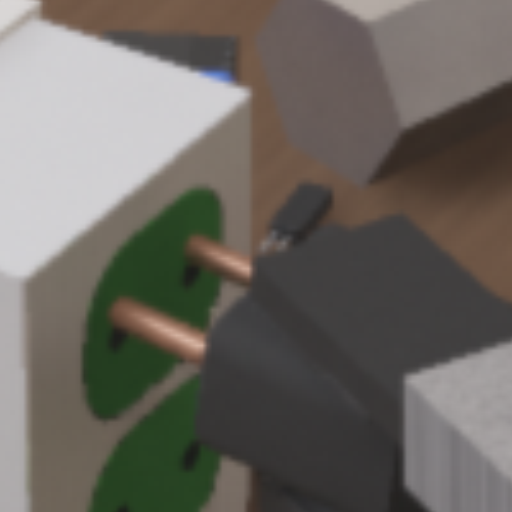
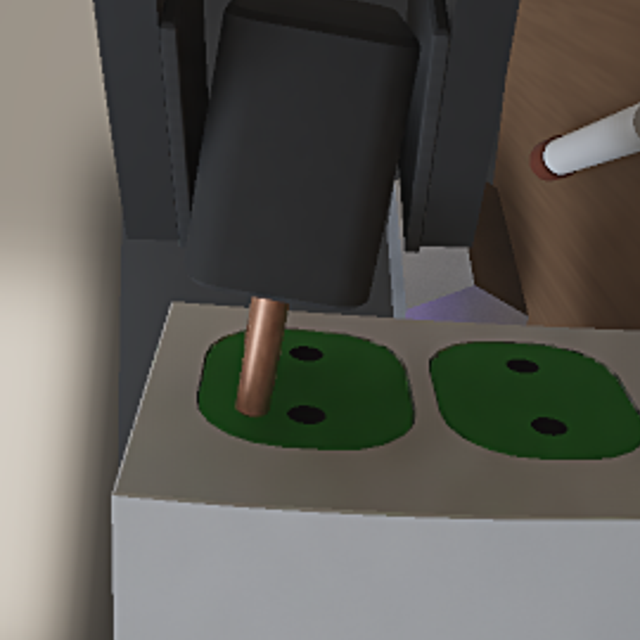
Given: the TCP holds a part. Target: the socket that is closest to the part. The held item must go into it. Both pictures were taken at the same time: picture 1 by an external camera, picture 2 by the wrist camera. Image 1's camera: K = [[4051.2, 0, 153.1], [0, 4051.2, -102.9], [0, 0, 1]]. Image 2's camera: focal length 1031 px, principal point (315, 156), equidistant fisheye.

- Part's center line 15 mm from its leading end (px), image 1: (242, 319)
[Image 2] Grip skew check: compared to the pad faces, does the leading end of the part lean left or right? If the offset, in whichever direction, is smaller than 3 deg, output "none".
Left
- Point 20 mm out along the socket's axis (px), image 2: (318, 248)
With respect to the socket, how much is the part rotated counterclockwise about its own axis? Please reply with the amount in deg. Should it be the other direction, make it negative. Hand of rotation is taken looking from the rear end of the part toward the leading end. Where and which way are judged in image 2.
-0.2
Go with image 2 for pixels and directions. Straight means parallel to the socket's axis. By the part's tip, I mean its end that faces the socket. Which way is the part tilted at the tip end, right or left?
Left
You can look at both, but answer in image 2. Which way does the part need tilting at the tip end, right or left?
Right
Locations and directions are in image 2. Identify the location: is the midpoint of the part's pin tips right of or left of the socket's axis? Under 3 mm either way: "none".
Left
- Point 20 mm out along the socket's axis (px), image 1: (274, 347)
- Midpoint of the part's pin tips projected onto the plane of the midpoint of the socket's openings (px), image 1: (141, 273)
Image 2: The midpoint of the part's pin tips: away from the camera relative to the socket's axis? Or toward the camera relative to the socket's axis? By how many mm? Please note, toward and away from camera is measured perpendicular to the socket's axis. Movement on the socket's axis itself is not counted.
Toward, 3.7 mm
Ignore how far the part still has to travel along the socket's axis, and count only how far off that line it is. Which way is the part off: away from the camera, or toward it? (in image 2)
toward
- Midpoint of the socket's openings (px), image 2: (306, 382)
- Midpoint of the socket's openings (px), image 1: (155, 302)
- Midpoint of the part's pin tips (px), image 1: (153, 277)
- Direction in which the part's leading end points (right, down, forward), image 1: [-0.83, -0.35, 0.44]
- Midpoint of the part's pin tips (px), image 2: (255, 377)
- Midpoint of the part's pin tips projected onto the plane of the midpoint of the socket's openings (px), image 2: (254, 390)
